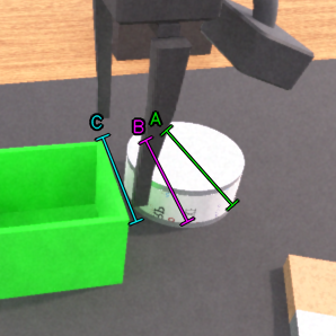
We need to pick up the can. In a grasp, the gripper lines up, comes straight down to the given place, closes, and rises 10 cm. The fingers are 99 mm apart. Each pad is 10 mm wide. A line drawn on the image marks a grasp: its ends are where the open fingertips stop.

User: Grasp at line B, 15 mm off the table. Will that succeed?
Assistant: Yes.
